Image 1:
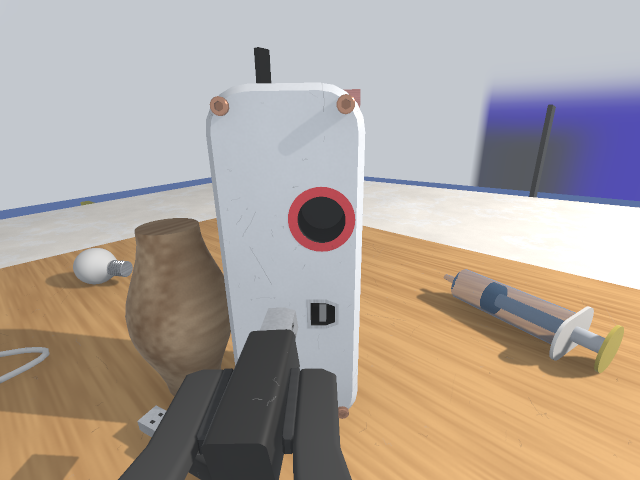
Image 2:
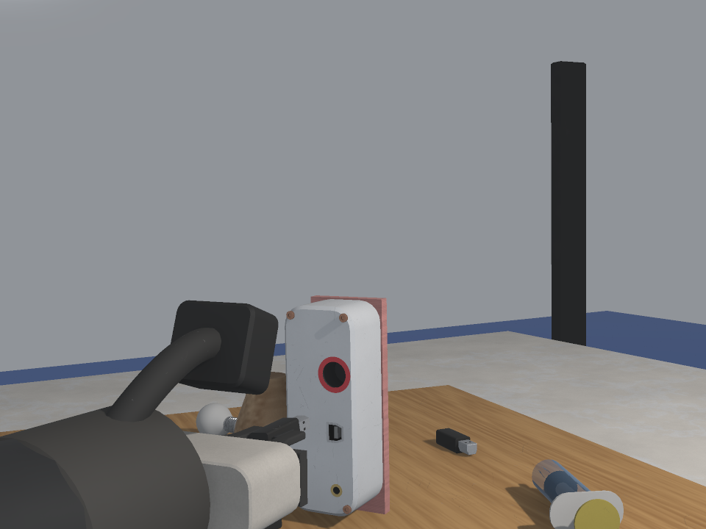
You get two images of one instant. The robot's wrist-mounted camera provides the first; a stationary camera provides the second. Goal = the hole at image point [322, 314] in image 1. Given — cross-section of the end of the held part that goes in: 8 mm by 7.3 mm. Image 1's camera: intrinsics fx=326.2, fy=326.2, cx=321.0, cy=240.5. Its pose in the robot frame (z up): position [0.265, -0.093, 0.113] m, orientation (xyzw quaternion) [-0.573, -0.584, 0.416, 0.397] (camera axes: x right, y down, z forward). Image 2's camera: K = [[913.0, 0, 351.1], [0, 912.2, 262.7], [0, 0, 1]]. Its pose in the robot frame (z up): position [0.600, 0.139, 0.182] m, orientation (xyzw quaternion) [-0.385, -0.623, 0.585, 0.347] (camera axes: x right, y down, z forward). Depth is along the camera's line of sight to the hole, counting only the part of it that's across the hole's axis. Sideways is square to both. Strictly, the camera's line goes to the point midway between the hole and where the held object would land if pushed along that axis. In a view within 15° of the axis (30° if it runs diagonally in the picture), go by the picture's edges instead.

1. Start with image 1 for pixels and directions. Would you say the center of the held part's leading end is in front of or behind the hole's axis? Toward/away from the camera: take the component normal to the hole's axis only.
in front

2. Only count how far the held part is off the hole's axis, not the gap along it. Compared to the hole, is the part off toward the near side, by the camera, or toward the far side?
Toward the near side, 6.6 mm.

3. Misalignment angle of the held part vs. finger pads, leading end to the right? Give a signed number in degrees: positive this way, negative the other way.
+4

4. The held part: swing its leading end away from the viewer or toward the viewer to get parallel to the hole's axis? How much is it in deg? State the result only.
3° away

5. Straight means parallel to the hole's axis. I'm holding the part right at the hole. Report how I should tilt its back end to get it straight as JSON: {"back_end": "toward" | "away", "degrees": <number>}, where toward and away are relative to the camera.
{"back_end": "toward", "degrees": 3}

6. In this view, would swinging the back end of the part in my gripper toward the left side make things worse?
Yes
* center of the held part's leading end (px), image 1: (284,319)
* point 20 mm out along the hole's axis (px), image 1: (320,355)
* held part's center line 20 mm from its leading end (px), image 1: (267,374)
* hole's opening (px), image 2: (335,432)
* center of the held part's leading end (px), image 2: (304,422)
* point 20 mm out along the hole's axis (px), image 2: (316,442)
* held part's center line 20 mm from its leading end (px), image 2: (283,433)
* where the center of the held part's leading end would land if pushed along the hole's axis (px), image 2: (318,416)
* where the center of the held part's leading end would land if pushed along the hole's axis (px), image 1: (290,291)

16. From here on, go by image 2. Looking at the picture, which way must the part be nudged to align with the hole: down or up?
Down

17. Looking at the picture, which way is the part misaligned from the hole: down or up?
Up
